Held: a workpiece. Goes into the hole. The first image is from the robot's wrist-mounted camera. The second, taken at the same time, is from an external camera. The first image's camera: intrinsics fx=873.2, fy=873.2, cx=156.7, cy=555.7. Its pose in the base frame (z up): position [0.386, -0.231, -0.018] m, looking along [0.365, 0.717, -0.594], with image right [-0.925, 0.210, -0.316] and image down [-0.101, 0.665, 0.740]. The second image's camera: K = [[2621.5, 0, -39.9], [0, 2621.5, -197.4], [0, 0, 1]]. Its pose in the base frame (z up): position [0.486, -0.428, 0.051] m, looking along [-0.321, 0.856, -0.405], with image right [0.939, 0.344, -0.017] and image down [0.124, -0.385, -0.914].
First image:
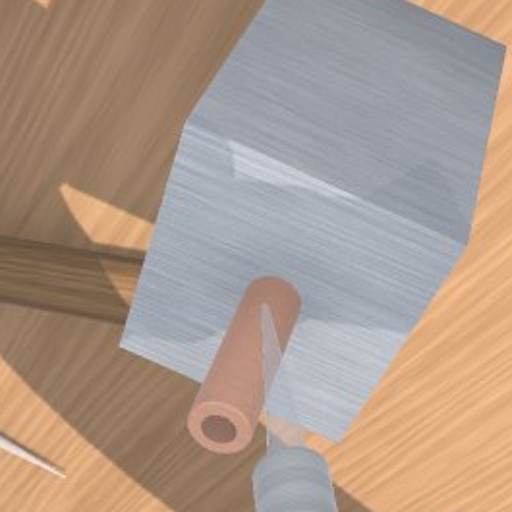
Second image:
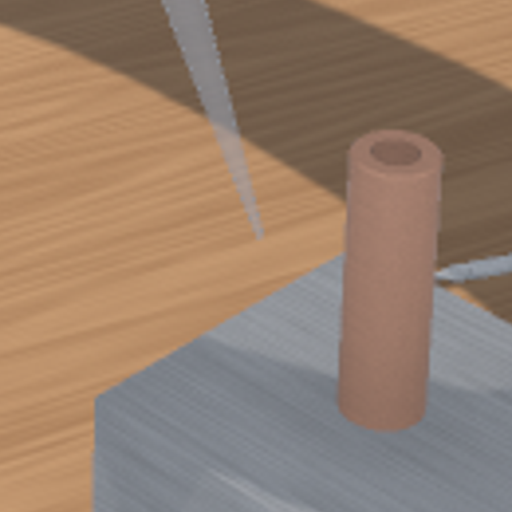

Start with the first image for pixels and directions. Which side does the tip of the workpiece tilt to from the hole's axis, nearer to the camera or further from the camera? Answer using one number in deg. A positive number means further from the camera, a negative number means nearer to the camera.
8
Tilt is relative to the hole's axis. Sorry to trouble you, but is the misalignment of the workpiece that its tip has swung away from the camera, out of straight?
Yes
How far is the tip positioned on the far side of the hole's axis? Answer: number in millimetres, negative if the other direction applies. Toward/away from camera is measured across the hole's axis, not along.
-28.1
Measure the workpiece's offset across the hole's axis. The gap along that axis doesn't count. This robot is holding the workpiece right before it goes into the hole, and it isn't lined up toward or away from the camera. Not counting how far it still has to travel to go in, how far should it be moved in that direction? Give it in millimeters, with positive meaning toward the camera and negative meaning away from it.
-28.1 mm
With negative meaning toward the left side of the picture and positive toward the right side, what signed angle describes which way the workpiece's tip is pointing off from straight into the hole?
-17°
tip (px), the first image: (264,306)
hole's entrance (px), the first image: (218,429)
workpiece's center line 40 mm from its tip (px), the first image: (292,486)
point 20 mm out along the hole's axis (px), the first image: (185,508)
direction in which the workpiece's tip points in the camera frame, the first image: [0.00, -0.74, 0.67]
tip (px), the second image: (260,237)
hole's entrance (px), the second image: (396,152)
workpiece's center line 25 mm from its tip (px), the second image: (202,58)
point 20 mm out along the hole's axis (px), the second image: (403,18)
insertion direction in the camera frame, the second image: [0.02, 0.91, 0.40]
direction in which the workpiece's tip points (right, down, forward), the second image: [0.31, 0.91, 0.26]
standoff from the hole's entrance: 0.3 mm
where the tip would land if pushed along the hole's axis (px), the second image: (260,239)
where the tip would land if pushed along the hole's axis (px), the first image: (265,305)
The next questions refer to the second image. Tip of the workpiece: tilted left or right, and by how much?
Right by 18°
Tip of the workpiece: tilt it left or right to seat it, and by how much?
Left by 18°
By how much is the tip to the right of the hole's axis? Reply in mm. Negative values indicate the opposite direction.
-16.6
